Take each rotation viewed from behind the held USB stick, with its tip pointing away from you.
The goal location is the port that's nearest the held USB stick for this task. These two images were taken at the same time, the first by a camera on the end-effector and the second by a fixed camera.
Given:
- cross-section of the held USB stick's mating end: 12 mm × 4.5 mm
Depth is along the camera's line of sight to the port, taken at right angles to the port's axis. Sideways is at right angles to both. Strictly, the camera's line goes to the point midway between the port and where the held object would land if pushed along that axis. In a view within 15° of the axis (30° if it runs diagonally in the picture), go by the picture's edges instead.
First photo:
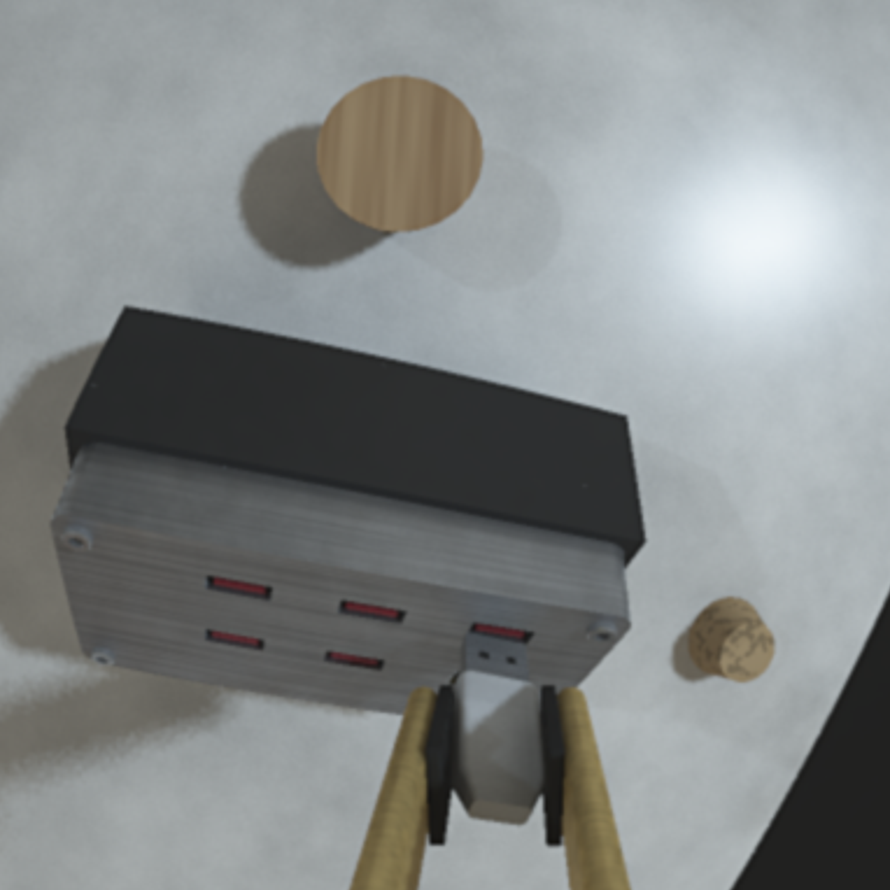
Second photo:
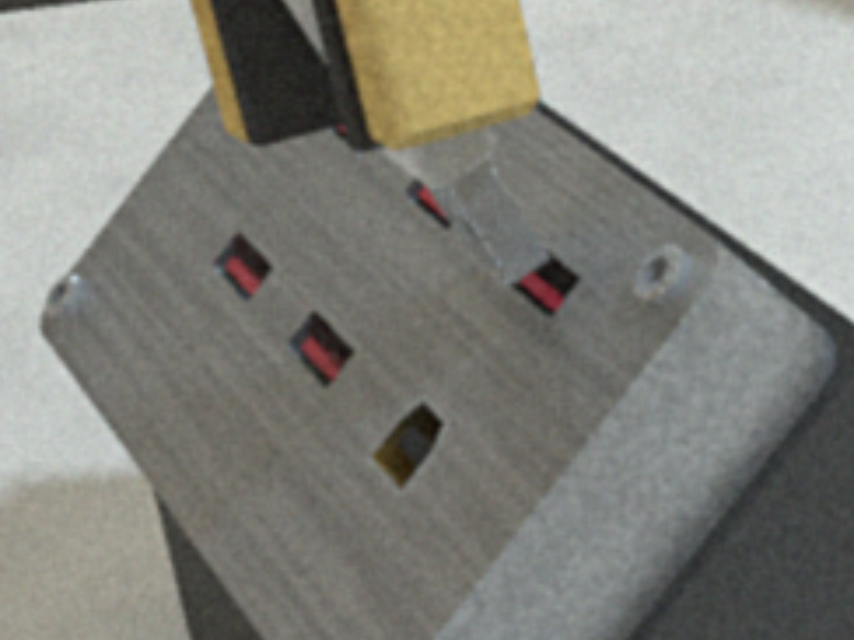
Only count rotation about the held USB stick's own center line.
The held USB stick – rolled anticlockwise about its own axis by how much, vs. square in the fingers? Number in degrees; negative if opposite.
-17.6

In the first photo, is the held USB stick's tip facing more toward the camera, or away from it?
away

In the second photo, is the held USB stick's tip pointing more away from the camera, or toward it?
away
